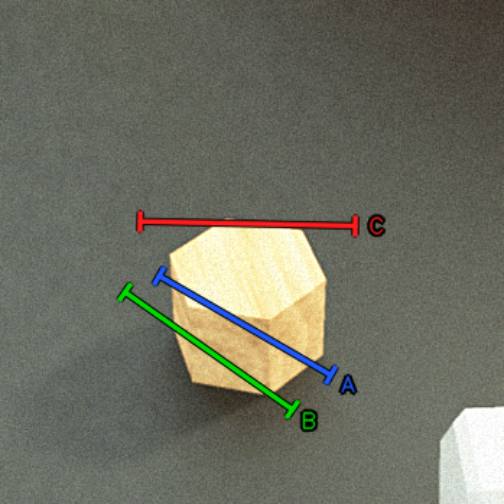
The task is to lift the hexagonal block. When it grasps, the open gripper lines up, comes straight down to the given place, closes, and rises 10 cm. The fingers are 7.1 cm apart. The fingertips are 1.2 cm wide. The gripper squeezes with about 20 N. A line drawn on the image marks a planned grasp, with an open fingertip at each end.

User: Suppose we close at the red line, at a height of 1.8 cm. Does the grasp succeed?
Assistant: No
